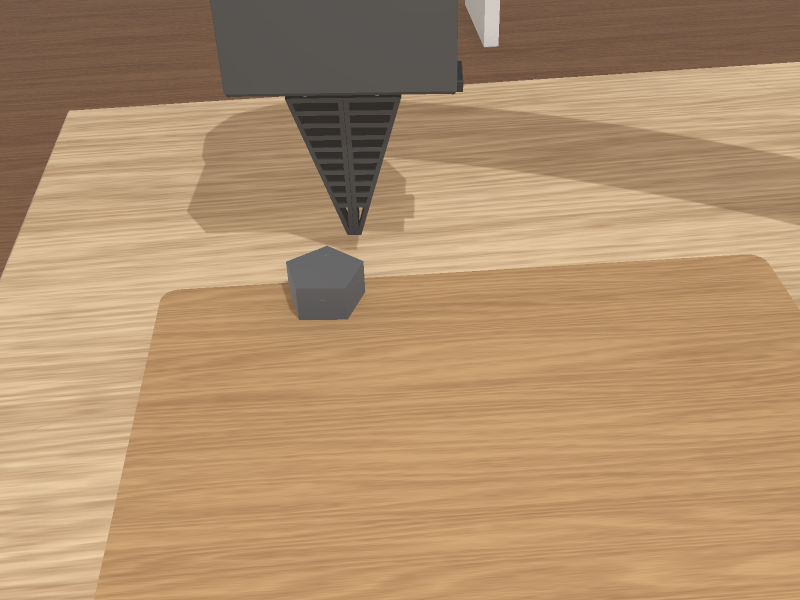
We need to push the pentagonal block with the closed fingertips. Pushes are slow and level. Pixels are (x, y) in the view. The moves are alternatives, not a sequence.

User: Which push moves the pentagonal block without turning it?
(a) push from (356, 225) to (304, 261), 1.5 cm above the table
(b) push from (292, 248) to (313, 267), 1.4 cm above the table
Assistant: (b)
